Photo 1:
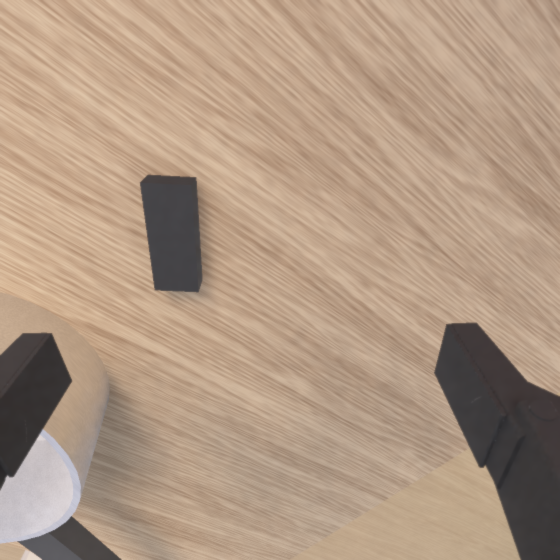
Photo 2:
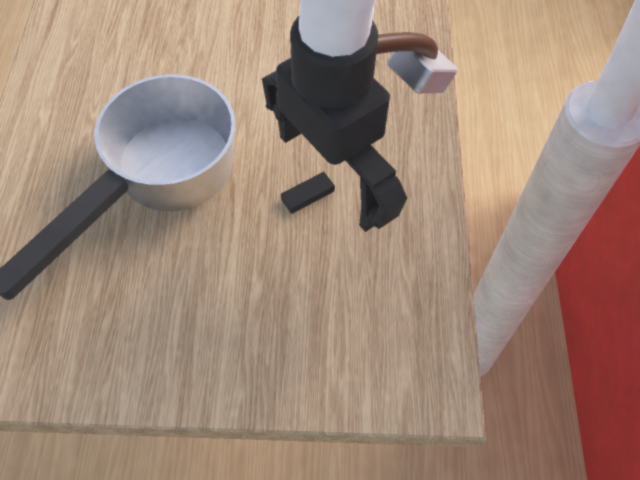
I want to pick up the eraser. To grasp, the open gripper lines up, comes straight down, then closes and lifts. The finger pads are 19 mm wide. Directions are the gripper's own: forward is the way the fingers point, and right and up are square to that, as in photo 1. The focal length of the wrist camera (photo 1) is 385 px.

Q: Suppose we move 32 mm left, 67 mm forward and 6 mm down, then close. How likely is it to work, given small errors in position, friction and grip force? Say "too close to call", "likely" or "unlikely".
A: too close to call

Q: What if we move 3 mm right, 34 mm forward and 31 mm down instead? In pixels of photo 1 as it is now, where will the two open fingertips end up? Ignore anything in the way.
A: [134, 355] and [400, 349]

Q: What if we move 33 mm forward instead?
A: [107, 293] and [406, 286]

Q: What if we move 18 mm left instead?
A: [0, 359] and [376, 350]

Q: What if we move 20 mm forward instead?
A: [92, 315] and [417, 307]

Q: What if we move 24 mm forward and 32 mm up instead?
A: [67, 220] and [430, 210]
